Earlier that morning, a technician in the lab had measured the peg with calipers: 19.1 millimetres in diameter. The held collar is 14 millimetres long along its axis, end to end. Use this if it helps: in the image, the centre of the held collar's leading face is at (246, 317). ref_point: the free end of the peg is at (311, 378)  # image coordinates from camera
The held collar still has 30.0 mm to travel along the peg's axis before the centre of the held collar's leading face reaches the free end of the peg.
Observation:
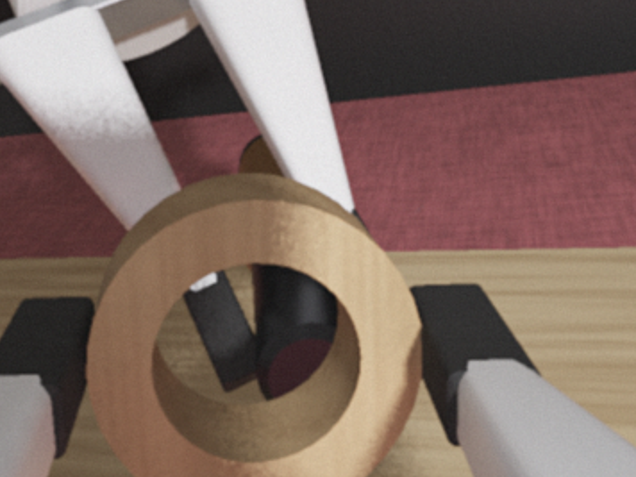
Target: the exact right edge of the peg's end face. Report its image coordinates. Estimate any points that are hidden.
(354, 374)
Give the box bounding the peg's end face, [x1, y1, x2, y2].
[268, 339, 354, 417]
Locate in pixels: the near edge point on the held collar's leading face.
(228, 174)
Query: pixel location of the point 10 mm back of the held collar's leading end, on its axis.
(254, 351)
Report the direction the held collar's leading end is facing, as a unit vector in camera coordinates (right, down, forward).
[-0.07, -0.14, 0.99]
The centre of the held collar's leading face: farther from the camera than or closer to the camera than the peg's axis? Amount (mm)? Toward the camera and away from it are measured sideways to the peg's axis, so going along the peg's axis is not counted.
27.8 mm closer
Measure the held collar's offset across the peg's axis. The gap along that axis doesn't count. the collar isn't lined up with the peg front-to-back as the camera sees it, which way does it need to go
back, away from the camera
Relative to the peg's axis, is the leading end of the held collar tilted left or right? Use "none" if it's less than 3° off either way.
Left
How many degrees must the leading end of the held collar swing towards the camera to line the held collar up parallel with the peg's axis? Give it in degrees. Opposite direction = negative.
3
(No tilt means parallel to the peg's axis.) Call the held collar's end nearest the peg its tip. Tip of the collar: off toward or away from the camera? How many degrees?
Away, 3°
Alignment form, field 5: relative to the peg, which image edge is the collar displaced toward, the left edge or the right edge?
Left edge
